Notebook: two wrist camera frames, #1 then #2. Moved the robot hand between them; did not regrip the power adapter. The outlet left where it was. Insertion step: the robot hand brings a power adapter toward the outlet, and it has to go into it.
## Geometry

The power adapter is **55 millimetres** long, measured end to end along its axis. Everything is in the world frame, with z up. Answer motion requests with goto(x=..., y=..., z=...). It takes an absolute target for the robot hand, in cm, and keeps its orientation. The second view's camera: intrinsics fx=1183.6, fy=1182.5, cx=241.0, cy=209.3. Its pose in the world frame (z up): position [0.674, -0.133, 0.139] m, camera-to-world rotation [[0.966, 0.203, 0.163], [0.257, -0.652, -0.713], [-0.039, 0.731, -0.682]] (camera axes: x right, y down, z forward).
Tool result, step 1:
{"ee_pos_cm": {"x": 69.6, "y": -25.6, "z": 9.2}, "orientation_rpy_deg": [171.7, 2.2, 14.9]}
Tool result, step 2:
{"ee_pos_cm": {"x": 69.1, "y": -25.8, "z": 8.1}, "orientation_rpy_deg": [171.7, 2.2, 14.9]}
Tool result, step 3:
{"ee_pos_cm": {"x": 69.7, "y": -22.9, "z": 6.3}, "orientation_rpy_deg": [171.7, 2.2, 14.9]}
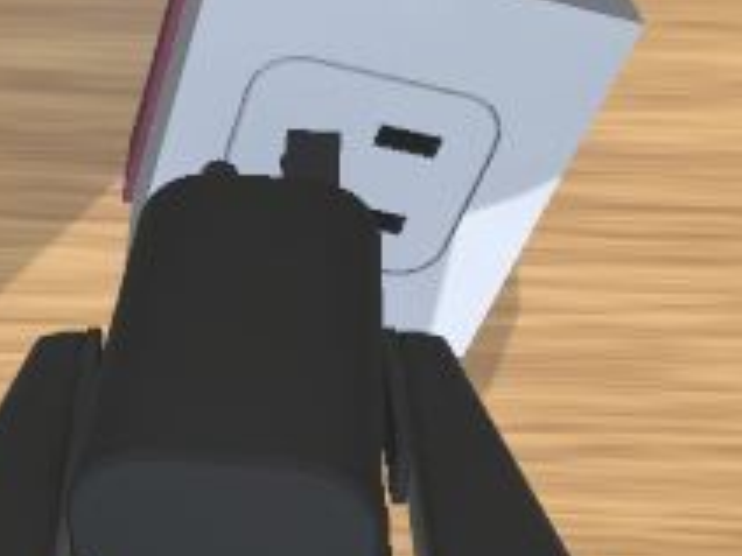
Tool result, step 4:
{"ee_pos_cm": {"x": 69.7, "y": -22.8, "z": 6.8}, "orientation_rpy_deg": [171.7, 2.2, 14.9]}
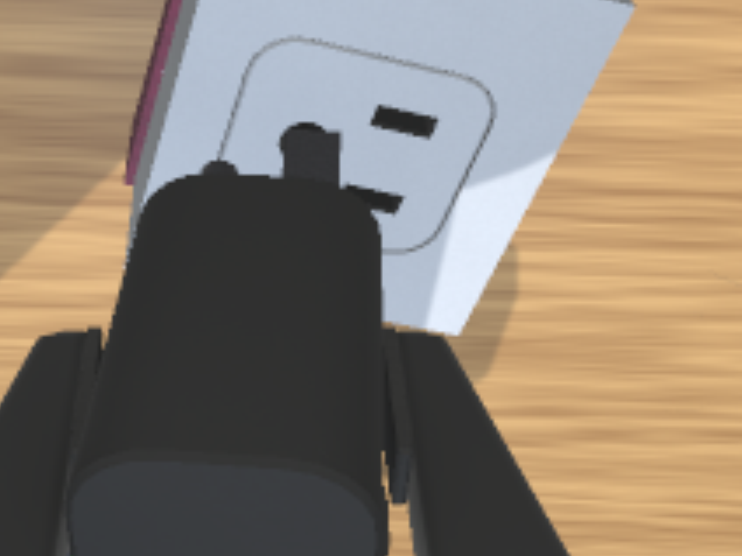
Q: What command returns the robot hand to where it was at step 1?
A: goto(x=69.6, y=-25.6, z=9.2)
